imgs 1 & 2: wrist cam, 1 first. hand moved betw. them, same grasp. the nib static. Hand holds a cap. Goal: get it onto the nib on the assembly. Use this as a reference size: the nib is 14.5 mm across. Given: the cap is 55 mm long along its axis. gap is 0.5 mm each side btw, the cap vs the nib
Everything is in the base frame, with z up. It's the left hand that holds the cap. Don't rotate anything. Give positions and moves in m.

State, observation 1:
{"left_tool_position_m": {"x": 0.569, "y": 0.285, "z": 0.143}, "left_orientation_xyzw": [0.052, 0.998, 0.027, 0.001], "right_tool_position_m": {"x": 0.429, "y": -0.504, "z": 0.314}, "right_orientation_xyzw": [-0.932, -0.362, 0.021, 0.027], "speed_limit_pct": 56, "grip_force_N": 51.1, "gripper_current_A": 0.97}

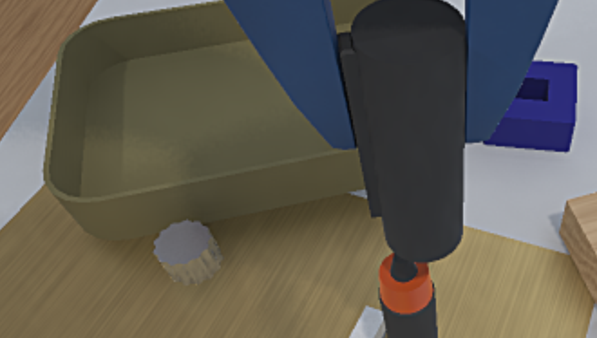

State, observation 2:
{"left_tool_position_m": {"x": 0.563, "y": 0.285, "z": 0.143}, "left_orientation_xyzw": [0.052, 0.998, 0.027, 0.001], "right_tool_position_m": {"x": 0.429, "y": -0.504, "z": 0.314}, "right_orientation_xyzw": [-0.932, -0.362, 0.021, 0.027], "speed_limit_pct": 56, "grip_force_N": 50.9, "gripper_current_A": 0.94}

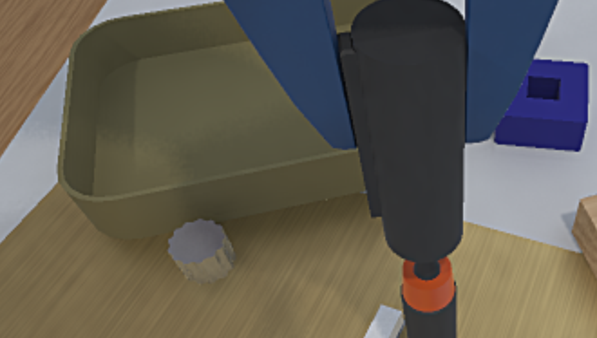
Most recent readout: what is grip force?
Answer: 50.9 N
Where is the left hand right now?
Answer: {"x": 0.563, "y": 0.285, "z": 0.143}
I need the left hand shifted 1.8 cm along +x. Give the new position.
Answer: {"x": 0.581, "y": 0.285, "z": 0.143}
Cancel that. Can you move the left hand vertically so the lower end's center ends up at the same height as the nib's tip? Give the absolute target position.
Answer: {"x": 0.563, "y": 0.285, "z": 0.133}
